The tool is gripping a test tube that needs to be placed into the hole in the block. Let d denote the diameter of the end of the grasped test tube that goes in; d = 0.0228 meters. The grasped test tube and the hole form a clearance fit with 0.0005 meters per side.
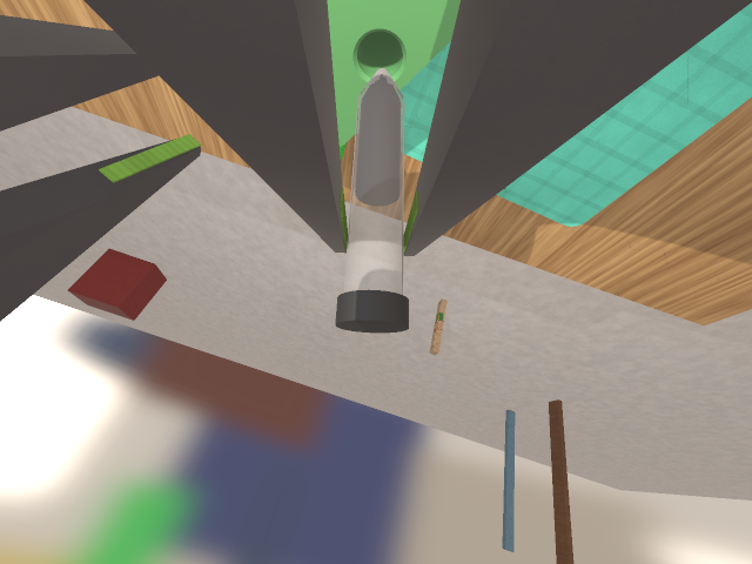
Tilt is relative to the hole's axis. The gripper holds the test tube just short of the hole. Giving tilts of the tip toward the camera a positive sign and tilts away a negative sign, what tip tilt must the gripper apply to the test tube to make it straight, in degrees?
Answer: -4°
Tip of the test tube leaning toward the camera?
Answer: Yes
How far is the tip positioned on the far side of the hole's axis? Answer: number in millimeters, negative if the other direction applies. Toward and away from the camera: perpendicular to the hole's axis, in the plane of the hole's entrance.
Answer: 0.2
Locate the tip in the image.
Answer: (382, 73)
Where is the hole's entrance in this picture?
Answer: (379, 59)
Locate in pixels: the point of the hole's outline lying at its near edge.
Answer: (380, 33)
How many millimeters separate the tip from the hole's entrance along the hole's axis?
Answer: 10.3 mm
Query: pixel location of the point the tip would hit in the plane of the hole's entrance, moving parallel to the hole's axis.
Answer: (382, 60)
